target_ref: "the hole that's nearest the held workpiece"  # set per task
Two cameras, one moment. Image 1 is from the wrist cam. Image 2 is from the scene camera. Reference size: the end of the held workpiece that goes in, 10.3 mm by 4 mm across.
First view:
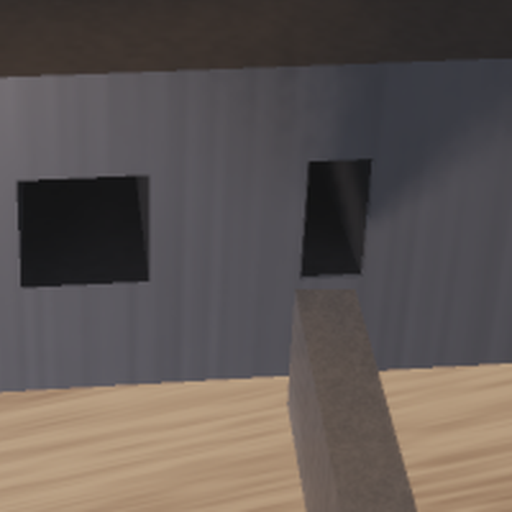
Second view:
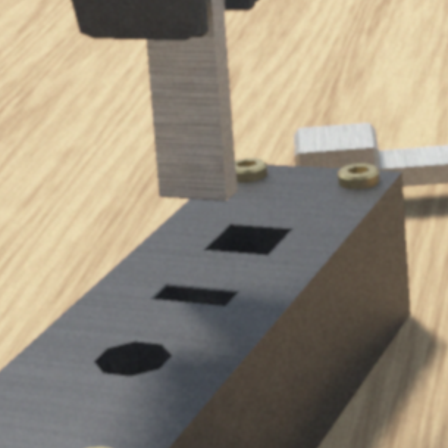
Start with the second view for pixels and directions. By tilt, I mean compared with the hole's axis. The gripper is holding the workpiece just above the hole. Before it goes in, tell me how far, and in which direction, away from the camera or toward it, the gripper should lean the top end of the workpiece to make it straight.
3 degrees, toward the camera
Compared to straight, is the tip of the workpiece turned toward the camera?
Yes
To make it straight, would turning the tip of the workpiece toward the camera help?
No
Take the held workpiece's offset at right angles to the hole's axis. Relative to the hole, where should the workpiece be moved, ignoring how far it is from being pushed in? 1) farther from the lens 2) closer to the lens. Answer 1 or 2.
2
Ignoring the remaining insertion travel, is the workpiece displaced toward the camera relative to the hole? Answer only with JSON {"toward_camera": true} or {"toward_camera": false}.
{"toward_camera": false}
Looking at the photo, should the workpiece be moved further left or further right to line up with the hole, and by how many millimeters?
Further left, 1.9 mm
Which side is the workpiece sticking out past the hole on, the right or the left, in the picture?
right
